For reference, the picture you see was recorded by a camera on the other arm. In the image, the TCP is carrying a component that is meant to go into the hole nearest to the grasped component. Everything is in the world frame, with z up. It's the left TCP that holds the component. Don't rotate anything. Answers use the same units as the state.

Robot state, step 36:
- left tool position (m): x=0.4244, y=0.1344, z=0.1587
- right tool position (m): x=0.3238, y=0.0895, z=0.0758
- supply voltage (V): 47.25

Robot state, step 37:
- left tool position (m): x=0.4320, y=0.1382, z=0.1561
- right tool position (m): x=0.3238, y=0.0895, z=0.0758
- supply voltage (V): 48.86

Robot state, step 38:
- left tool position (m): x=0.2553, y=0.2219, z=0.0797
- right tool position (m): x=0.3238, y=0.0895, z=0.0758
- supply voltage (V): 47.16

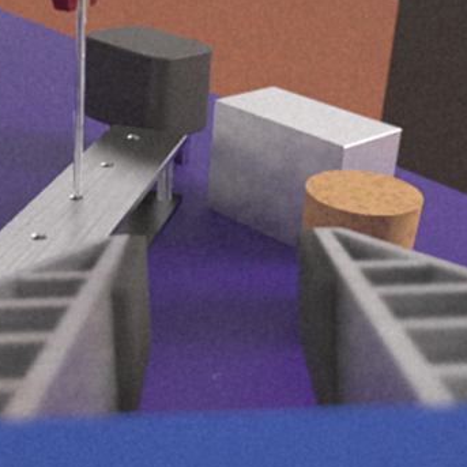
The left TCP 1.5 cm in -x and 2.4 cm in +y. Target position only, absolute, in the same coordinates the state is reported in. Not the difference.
x=0.2403, y=0.2459, z=0.0797
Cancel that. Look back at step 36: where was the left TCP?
x=0.4244, y=0.1344, z=0.1587
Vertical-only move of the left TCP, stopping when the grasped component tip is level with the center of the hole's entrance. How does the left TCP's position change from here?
x=0.0000, y=0.0000, z=-0.0002
